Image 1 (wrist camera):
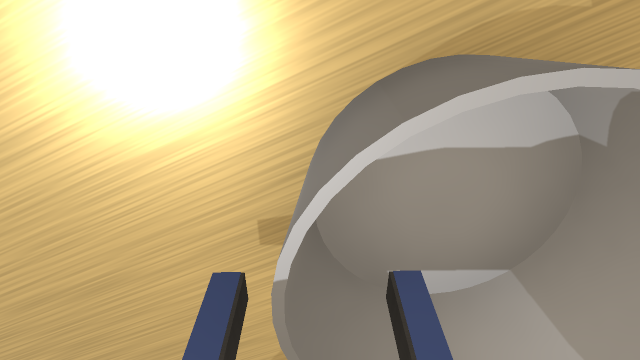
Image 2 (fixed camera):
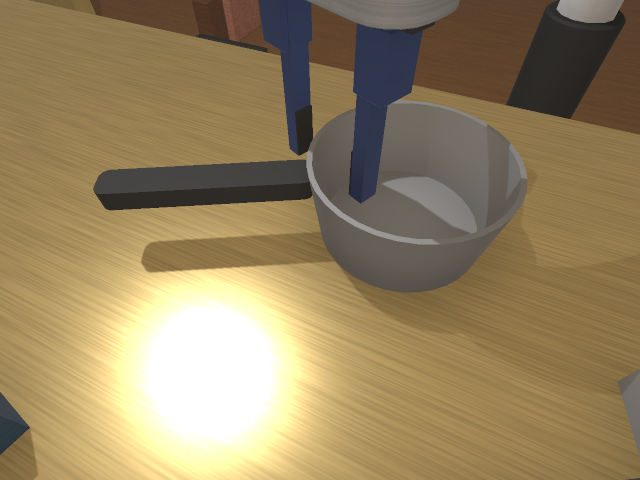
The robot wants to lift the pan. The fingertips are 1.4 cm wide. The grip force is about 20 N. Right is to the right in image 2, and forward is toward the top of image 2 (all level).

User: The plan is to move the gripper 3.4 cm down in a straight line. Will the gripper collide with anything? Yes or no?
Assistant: Yes
